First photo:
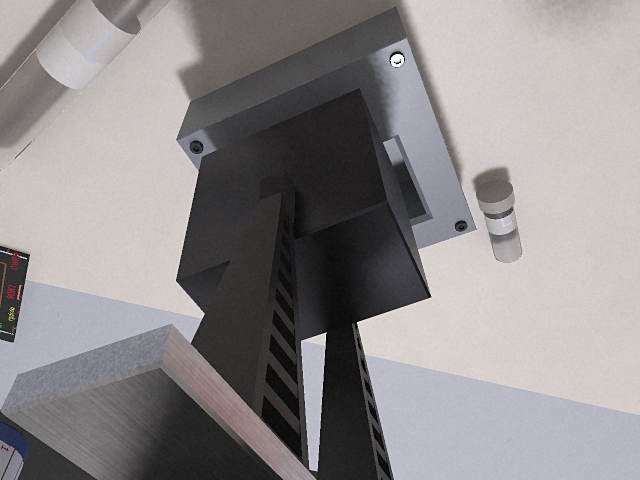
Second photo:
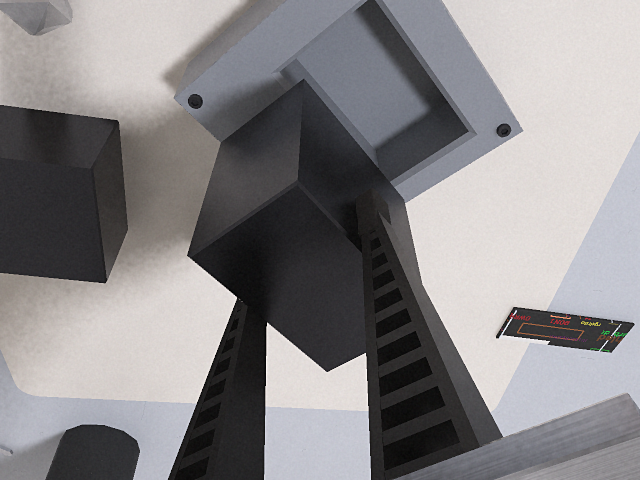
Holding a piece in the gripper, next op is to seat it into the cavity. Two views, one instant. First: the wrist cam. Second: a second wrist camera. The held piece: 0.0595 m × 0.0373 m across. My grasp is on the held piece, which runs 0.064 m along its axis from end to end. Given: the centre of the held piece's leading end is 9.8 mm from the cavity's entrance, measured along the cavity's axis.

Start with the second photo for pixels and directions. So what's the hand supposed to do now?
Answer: Tilt the piece's back end 2 degrees away from the camera, pivoting on its leading end. Move the piece 24 mm right and 18 mm toward the camera. Then guide it straight in.
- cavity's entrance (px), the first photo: (339, 207)
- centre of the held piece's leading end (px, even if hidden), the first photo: (301, 164)
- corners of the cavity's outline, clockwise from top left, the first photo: (249, 198), (394, 140), (427, 216), (293, 263)
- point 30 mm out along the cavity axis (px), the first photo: (342, 256)
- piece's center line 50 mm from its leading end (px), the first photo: (305, 257)
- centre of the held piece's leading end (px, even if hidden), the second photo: (315, 170)
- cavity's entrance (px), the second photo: (378, 105)
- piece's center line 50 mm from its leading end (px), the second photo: (314, 258)
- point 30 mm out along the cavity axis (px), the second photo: (386, 149)
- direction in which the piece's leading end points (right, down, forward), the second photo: [0.00, -0.61, 0.79]
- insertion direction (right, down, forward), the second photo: [-0.01, -0.64, 0.77]
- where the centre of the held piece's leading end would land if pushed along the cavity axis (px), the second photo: (315, 156)
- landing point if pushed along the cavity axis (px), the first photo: (301, 150)

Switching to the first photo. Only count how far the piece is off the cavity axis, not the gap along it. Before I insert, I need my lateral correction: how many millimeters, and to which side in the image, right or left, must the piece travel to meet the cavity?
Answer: 14 mm, right

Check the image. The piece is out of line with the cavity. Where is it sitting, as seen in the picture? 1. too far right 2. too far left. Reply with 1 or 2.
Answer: 2
